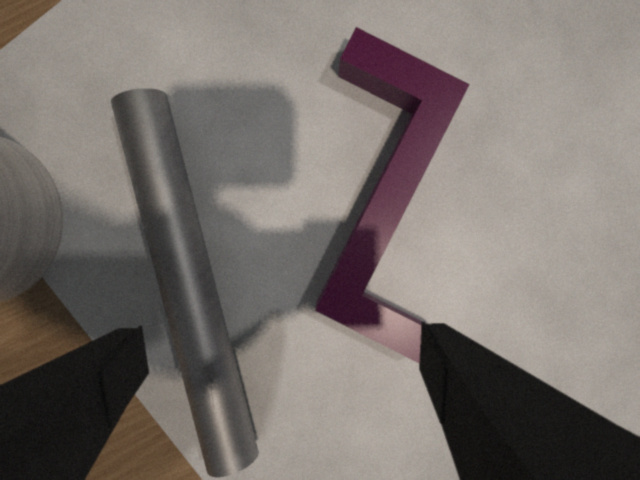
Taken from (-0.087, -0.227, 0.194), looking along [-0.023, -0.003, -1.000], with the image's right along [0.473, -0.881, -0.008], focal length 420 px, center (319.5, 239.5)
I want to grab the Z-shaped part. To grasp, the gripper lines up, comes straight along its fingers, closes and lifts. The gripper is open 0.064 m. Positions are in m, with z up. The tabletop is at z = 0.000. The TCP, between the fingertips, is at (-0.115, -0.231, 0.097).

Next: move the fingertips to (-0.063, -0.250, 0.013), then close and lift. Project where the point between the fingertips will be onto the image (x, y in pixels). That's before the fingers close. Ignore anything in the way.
(398, 208)

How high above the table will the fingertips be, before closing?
0.013 m

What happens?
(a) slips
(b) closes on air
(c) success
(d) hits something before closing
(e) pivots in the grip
c
